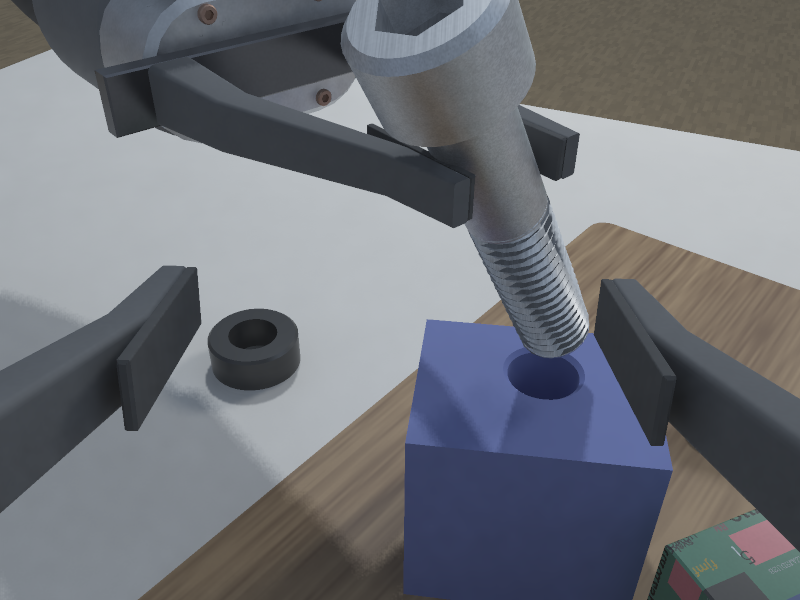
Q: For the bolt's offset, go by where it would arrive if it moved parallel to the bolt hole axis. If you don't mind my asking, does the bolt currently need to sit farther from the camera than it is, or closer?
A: closer
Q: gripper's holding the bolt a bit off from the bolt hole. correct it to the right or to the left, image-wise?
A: to the left
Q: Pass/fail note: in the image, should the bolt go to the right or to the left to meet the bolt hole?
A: To the left
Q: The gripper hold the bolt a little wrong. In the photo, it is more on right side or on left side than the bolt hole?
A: Right side
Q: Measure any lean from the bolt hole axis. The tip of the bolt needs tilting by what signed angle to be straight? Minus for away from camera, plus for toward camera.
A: +24°
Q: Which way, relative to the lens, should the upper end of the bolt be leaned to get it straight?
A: Away from the lens
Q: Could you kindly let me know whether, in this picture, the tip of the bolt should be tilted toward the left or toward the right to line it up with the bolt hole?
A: The tip should be tilted toward the left.
